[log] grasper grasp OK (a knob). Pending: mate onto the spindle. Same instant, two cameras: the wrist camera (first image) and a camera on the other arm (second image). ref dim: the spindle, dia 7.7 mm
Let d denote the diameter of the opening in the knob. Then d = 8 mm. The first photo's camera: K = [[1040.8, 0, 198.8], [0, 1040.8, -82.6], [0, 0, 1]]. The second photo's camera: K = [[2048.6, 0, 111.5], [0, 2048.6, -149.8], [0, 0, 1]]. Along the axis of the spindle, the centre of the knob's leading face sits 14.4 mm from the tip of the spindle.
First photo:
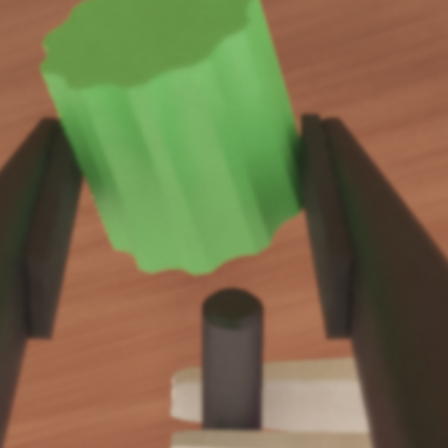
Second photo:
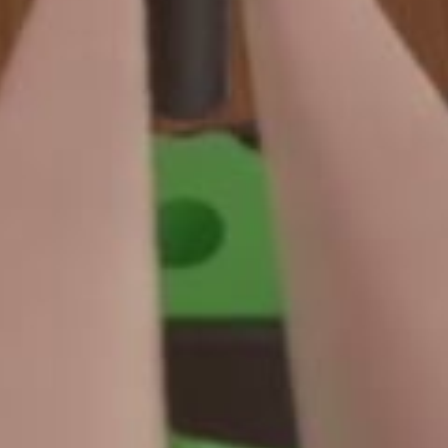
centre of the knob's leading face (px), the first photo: (208,197)
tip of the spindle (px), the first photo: (232,303)
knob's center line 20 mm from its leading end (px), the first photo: (157,53)
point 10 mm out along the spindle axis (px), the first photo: (233,230)
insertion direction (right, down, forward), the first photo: [0.00, 0.96, 0.29]
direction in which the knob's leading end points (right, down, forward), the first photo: [0.27, 0.88, 0.39]
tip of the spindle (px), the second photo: (181,102)
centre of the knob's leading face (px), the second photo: (179,232)
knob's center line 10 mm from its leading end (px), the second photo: (190,307)
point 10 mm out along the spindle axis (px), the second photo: (180,207)
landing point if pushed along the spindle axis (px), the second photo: (181,84)
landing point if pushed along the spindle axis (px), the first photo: (207,303)

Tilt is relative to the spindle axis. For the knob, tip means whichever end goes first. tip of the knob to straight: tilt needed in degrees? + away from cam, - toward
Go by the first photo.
-7°

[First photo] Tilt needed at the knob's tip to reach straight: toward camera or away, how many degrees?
Toward, 7°

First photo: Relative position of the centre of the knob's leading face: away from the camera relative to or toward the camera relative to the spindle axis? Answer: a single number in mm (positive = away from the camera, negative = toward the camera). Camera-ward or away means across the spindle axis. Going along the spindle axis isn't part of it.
-0.1

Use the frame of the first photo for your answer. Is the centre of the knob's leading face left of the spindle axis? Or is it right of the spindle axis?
left

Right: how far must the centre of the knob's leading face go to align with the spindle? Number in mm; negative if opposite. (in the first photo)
3.0

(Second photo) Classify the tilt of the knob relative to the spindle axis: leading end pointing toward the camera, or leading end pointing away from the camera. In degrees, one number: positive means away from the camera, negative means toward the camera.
-16
